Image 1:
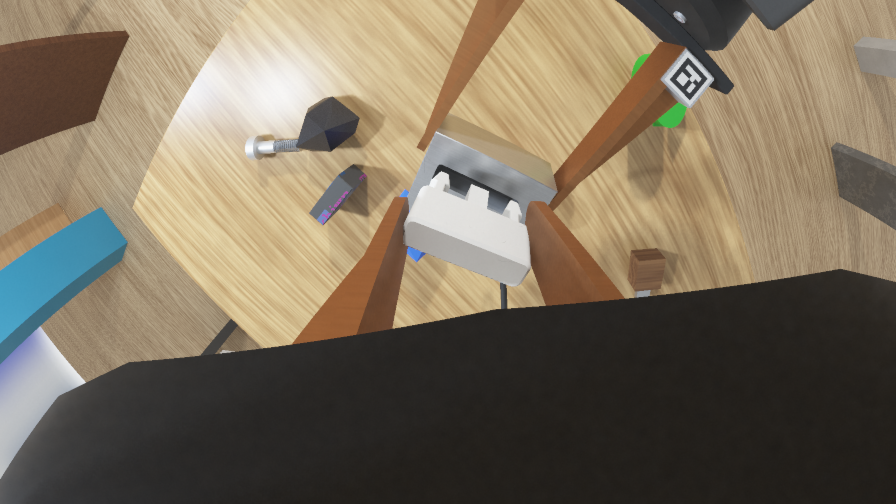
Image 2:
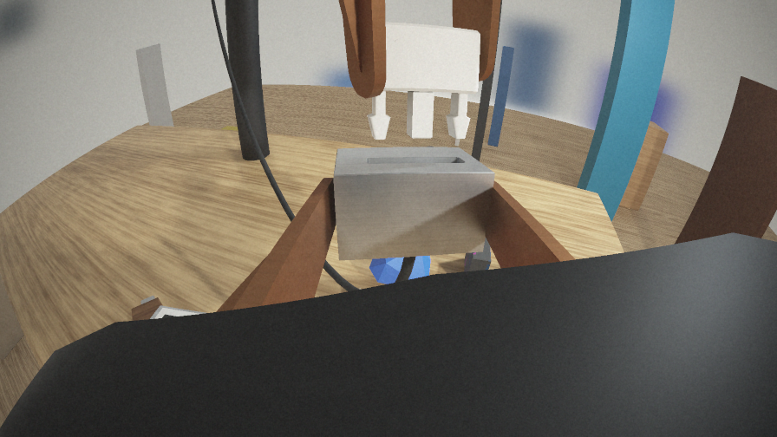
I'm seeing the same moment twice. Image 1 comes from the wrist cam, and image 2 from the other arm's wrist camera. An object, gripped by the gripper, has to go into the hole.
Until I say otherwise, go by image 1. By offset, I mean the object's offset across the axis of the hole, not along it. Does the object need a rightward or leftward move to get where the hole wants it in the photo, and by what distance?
Leftward, 1 mm
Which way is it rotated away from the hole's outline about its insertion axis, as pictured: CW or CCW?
CCW
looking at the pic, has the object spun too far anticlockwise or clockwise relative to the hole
anticlockwise
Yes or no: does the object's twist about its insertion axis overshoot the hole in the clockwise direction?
No
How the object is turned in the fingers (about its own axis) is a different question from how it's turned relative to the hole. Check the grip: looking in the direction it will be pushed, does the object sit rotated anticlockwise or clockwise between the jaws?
It sits rotated clockwise between the jaws.
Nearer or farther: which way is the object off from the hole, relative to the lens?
Nearer
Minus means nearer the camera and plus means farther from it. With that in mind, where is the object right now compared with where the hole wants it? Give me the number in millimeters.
-3 mm
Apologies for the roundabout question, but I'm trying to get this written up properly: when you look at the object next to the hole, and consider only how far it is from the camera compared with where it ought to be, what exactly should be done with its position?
Move it farther from the camera
